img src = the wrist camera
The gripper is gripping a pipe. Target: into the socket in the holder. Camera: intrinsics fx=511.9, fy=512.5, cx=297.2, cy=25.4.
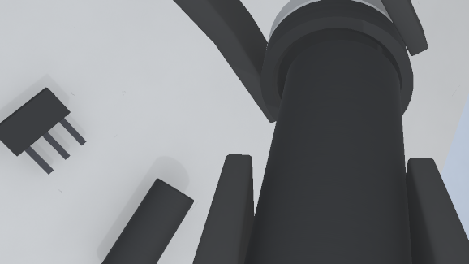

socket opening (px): (336, 86)
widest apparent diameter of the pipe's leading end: 113 px
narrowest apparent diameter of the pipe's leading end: 88 px
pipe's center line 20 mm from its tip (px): (337, 143)
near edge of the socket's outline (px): (333, 32)
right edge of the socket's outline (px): (397, 83)
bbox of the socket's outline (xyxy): [276, 32, 396, 134]
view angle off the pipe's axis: 39°
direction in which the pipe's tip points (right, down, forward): [0.12, -0.54, 0.83]
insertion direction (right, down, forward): [0.05, -0.43, 0.90]
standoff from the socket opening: 3 mm
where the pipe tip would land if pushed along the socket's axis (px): (341, 81)
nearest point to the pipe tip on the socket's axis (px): (336, 91)
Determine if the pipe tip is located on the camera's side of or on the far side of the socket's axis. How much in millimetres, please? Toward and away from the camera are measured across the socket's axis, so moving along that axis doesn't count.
1 mm to the camera's side
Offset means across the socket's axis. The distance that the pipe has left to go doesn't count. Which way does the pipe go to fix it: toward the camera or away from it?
Away from the camera, 1 mm.
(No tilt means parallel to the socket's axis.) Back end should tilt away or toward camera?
toward
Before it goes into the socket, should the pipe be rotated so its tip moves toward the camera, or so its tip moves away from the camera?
It should be rotated so its tip moves away from the camera.
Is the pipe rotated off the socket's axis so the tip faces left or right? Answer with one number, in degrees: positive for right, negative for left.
5
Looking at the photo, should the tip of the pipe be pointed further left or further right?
It should be pointed further left.
